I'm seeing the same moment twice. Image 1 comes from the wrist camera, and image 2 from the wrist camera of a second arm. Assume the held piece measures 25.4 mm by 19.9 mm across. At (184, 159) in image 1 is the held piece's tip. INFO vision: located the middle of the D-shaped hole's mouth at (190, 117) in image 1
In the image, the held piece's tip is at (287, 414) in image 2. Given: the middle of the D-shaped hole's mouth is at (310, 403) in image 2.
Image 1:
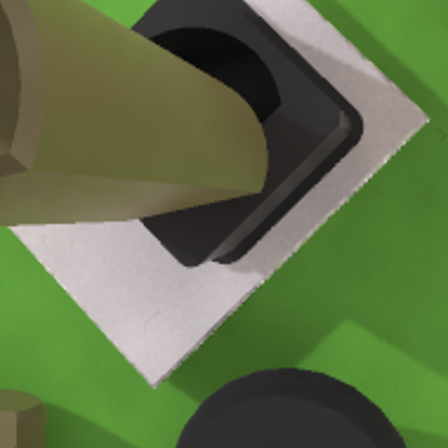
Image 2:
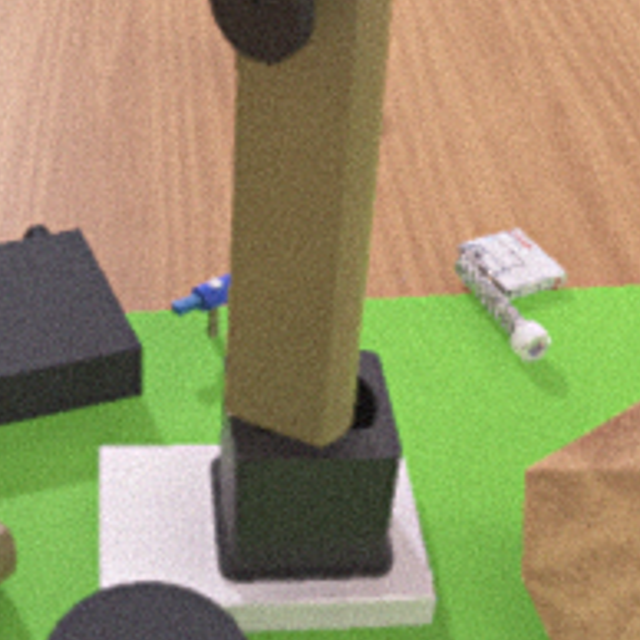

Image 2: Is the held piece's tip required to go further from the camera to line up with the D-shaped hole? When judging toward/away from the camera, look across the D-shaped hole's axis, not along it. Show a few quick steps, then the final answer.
Tip at (287, 414), D-shaped hole at (310, 403)
Gap along the axis ≈ 0.6 mm
Pushed straight in, it lands at (287, 416)
Its miss has a component of 15.4 px nearer to the camera
Scale that way ≈ 3.3 px/mm
Offset = 15.4 / 3.3 = 4.7 mm
Final answer: Yes
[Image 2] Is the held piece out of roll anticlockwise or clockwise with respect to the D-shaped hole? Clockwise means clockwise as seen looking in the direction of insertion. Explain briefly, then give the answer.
Across its tip, its midline runs from (236, 395) to (340, 432)
Matched to the D-shaped hole, that would run from (230, 415) to (344, 412)
So it's rolled about 32° clockwise
Final answer: Clockwise
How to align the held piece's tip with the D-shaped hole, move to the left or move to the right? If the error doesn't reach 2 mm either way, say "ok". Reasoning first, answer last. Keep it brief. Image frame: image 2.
Tip at (287, 414), D-shaped hole at (310, 403)
Gap along the axis ≈ 0.6 mm
Pushed straight in, it lands at (287, 416)
Its miss has a component of 21.4 px to the left
Scale that way ≈ 5.04 px/mm
Offset = 21.4 / 5.04 = 4.2 mm
Final answer: Right
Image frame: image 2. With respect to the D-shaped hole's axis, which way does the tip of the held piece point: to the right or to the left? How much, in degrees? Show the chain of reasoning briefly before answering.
Tip at (287, 414)
50 mm back along its center line: (303, 192)
If it were straight, that would be at (304, 198)
The difference has a component of 1.5 px to the left
At about 5.7 px/mm, that's 1.5 / 5.7 = 0.3 mm
Its tail end leans asin(0.3 / 50) = 0° that way
Final answer: 0°
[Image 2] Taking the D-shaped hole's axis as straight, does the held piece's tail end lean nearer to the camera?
No
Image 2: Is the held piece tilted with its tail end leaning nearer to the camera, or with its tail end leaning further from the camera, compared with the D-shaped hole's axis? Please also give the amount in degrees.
Further, 2°
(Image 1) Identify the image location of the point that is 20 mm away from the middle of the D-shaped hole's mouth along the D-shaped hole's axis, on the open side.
(160, 109)
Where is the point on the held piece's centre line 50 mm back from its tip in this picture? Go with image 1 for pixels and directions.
(73, 137)
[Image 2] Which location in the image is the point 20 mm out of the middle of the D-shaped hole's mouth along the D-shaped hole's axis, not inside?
(317, 323)
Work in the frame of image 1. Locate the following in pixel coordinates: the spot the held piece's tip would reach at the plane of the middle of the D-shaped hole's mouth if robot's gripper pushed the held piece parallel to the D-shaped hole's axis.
(185, 159)
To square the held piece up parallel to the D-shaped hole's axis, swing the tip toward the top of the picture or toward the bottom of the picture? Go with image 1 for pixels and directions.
Up
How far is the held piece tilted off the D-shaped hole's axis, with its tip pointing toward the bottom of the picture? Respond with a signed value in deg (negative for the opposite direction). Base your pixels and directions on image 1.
2
